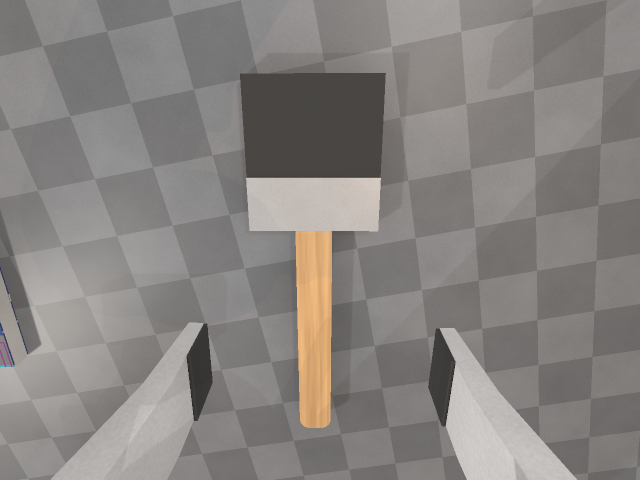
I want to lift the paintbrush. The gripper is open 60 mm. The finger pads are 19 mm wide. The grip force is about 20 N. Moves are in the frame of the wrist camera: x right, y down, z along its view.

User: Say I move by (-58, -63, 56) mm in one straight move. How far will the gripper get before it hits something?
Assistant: All the way
